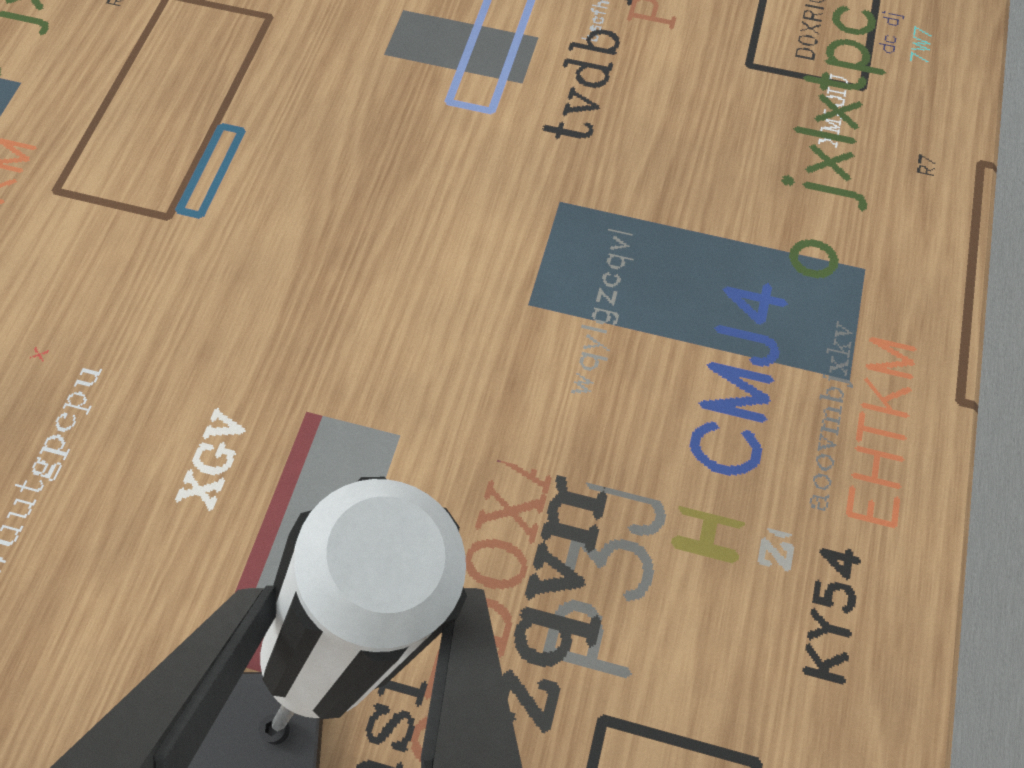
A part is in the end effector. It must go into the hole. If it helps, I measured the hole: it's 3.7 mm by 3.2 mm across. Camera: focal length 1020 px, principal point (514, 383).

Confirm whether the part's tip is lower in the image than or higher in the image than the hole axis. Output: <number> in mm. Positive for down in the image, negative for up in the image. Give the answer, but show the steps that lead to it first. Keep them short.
Tip at (278, 724), hole at (272, 728)
Gap along the axis ≈ 2.8 mm
Pushed straight in, it lands at (280, 726)
Its miss has a component of 1.8 px up in the image
Scale that way ≈ 4.53 px/mm
Offset = 1.8 / 4.53 = 0.4 mm
=> -0.4
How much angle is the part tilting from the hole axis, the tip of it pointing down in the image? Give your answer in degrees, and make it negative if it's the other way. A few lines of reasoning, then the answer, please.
Tip at (278, 724)
50 mm back along its center line: (299, 691)
If it were straight, that would be at (222, 687)
The difference has a component of 2.4 px down in the image
At about 5.55 px/mm, that's 2.4 / 5.55 = 0.4 mm
Its rear end leans asin(0.4 / 50) = 0° that way
=> 0
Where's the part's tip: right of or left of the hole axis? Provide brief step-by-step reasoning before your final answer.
Tip at (278, 724), hole at (272, 728)
Gap along the axis ≈ 2.8 mm
Pushed straight in, it lands at (280, 726)
Its miss has a component of 8.3 px right
Scale that way ≈ 4.3 px/mm
Offset = 8.3 / 4.3 = 1.9 mm
=> right
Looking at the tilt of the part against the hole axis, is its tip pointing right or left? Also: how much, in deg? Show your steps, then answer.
Tip at (278, 724)
50 mm back along its center line: (299, 691)
If it were straight, that would be at (222, 687)
The difference has a component of 74.9 px right
At about 5.36 px/mm, that's 74.9 / 5.36 = 14.0 mm
Its rear end leans asin(14.0 / 50) = 16° that way, so its tip points left
=> left, 16 degrees
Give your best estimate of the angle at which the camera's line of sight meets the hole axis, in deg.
15 degrees
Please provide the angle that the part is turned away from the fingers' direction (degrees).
38 degrees
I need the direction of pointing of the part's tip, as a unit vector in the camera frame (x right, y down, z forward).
[-0.28, 0.41, 0.87]
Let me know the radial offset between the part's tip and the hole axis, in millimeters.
2.0 mm
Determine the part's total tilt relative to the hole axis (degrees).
16 degrees
